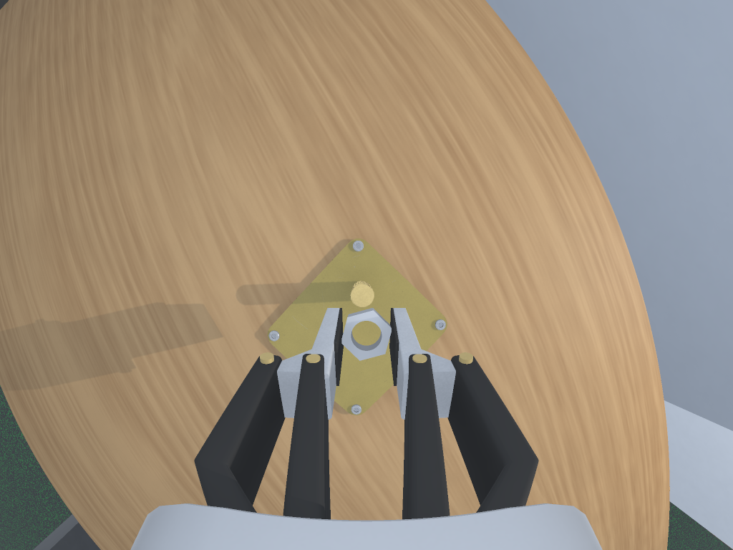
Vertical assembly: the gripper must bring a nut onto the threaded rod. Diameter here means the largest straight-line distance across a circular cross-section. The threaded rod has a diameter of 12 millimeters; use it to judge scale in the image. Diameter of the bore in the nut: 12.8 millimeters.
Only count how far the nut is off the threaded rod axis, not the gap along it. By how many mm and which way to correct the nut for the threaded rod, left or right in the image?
1.5 mm left
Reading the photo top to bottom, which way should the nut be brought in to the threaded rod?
Toward the top
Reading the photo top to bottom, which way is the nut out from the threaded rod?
Toward the bottom
